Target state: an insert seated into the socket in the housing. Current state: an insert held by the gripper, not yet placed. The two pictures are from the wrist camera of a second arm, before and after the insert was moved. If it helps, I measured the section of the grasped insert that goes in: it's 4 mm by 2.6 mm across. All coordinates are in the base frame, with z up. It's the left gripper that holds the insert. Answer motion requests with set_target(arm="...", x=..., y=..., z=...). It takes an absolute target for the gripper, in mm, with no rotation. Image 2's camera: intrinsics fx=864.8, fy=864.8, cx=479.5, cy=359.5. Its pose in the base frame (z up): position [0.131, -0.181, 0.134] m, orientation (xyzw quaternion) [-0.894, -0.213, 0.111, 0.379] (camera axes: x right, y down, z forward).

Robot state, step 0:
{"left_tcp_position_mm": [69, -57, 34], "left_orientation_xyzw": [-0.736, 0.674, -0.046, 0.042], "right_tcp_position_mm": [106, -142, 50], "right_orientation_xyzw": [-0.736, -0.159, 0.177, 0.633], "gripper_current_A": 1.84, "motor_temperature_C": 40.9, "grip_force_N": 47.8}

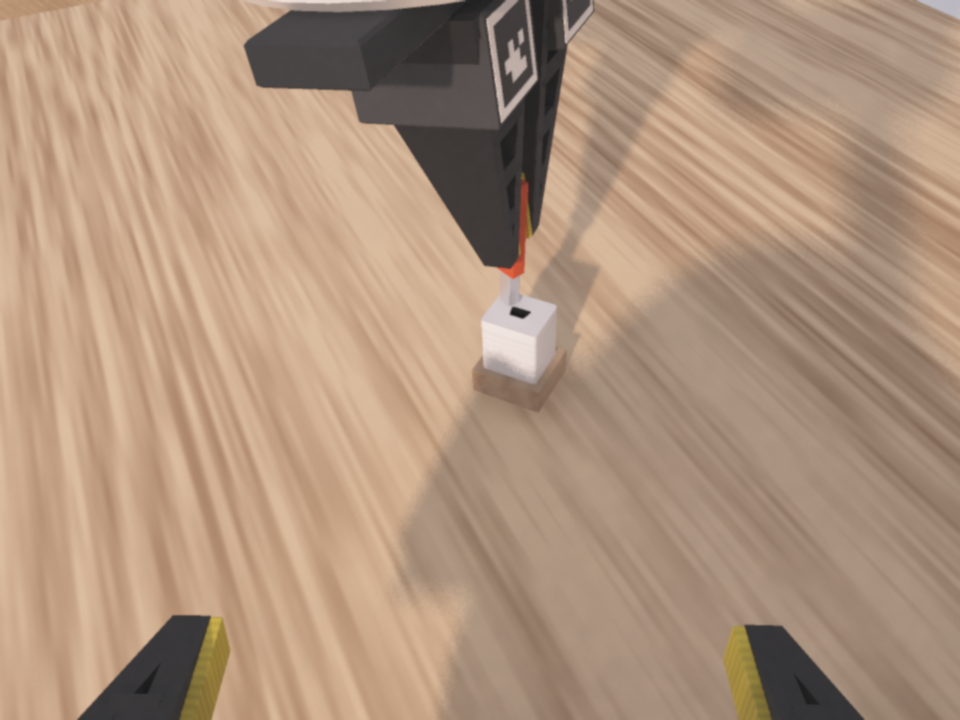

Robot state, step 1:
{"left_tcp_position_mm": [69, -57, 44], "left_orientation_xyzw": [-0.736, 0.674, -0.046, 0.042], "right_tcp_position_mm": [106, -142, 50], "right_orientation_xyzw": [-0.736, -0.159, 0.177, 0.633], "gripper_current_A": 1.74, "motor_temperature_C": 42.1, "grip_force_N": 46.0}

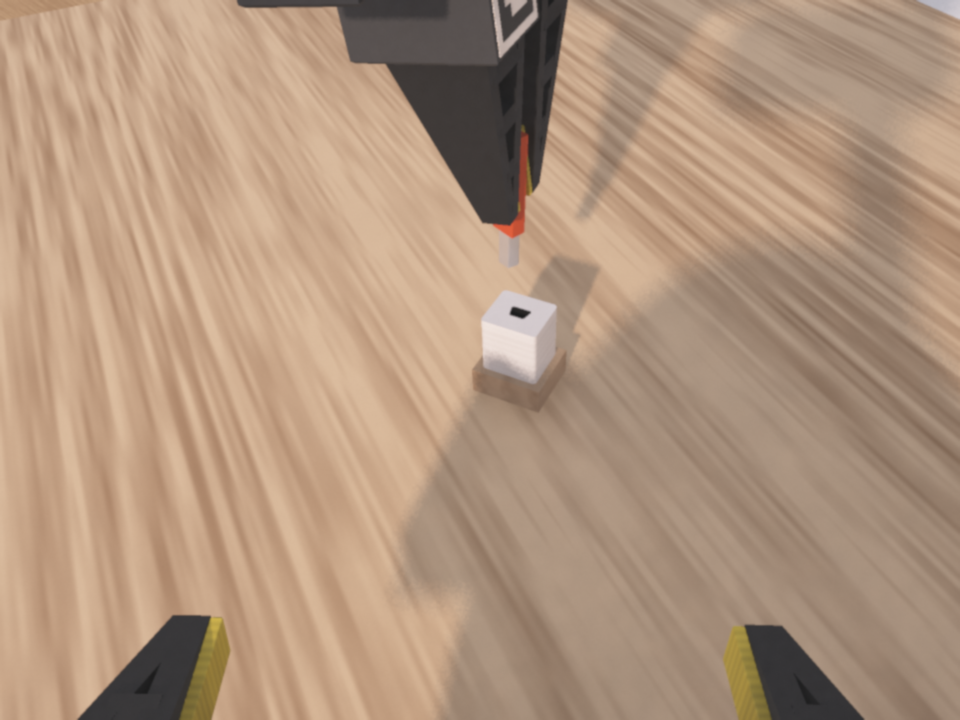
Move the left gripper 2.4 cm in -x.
set_target(arm="left", x=45, y=-57, z=44)
